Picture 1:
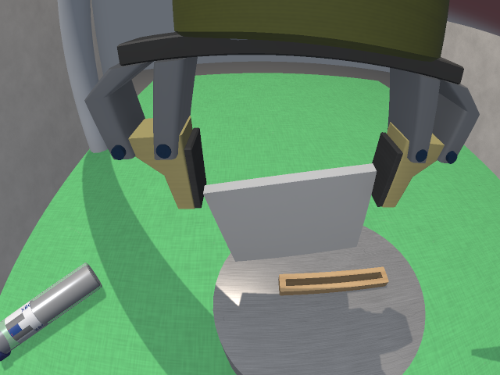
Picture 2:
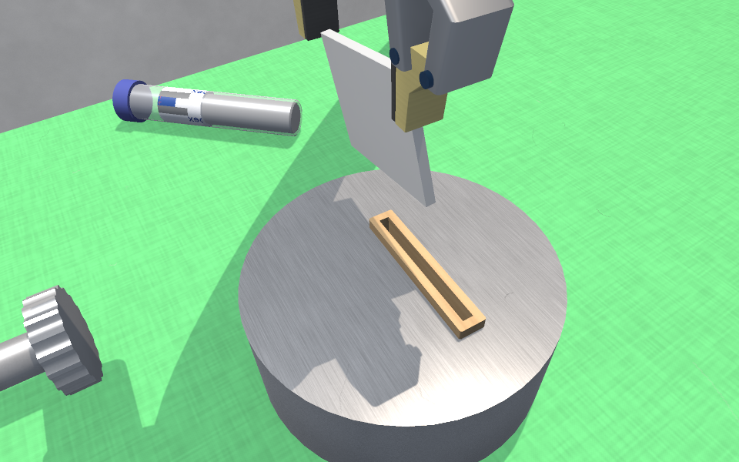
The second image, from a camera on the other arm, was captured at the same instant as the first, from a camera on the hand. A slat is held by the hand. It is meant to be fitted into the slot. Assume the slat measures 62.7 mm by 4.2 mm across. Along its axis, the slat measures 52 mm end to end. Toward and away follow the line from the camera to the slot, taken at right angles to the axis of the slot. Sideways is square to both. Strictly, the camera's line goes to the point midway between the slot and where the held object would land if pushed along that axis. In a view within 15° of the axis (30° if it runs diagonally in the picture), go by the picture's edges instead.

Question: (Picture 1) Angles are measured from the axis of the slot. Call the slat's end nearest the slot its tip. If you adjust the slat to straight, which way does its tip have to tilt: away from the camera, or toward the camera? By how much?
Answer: Toward the camera, 10 degrees
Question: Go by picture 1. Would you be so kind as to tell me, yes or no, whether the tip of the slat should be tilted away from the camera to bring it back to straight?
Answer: No
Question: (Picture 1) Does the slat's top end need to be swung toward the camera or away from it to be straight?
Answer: The top end needs to be swung away from the camera.
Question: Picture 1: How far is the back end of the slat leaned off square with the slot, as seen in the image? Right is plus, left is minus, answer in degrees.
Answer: -6°
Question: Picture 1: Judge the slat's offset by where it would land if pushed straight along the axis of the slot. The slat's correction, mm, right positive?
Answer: 27 mm
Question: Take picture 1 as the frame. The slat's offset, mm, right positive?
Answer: -27 mm
